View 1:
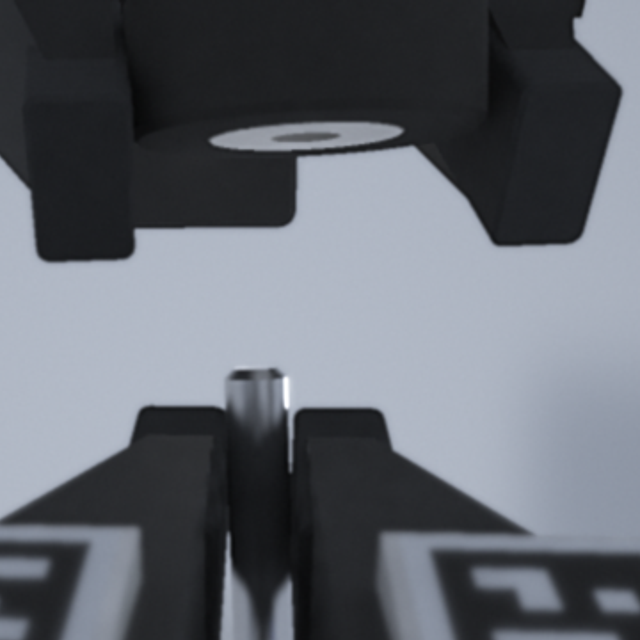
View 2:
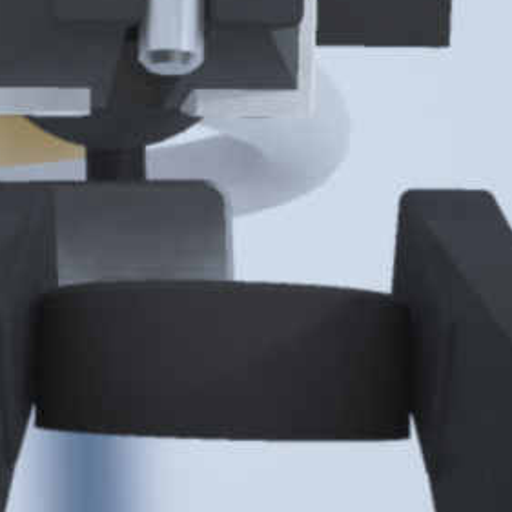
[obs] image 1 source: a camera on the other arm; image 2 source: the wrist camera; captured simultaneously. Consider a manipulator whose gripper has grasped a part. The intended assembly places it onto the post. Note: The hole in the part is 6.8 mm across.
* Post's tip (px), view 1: (255, 367)
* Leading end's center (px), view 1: (305, 137)
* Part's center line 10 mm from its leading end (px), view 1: (303, 30)
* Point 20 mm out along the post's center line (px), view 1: (249, 160)
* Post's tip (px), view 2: (170, 68)
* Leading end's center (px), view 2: (223, 296)
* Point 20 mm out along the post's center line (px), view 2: (164, 273)
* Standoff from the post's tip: 0.022 m
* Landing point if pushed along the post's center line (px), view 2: (227, 69)
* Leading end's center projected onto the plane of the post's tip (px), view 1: (310, 365)
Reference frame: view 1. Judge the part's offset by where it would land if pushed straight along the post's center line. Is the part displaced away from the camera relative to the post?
Yes
